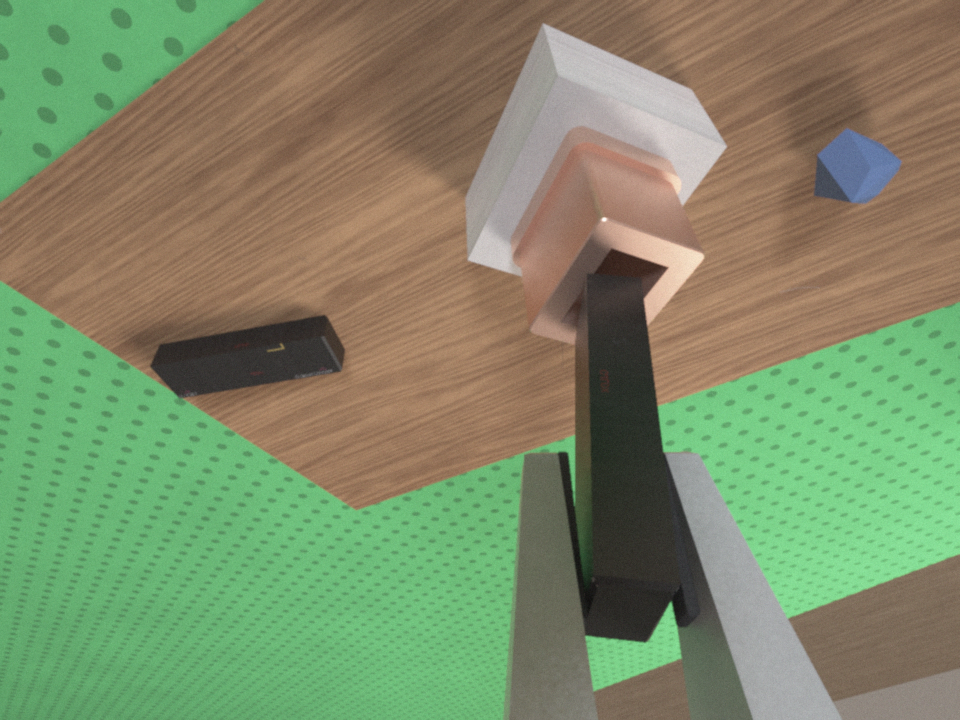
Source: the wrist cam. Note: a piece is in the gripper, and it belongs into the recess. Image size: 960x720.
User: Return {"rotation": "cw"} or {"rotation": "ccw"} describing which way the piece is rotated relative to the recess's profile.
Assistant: {"rotation": "ccw"}
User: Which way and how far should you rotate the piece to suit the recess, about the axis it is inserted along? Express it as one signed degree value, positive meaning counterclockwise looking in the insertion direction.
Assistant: -22°
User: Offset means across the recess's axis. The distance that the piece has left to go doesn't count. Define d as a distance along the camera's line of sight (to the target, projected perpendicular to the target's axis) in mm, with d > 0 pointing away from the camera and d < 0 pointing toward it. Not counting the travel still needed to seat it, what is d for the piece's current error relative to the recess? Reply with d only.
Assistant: 2.2
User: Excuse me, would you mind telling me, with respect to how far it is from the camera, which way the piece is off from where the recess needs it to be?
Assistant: Too far from the camera
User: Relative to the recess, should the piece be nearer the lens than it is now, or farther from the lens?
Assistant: Nearer
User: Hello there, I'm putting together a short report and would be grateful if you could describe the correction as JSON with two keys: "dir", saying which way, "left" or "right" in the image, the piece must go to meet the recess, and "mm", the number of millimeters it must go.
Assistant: {"dir": "right", "mm": 2.2}
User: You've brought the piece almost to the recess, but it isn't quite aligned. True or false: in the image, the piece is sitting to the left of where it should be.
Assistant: True
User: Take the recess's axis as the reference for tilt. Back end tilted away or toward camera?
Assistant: toward
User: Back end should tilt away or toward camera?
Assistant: away
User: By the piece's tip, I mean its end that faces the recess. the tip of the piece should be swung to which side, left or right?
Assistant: left
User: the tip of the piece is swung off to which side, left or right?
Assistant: right
